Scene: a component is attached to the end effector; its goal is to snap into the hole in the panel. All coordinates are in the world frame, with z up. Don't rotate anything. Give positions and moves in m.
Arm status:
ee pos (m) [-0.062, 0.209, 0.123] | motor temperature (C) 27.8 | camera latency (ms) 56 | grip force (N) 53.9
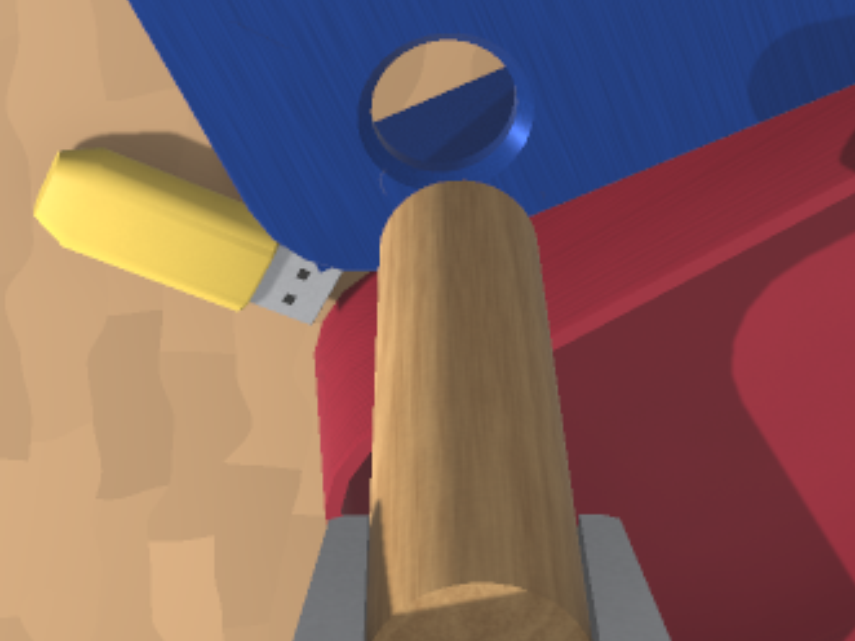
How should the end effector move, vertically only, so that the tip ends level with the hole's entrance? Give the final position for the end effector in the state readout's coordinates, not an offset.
[-0.062, 0.209, 0.096]
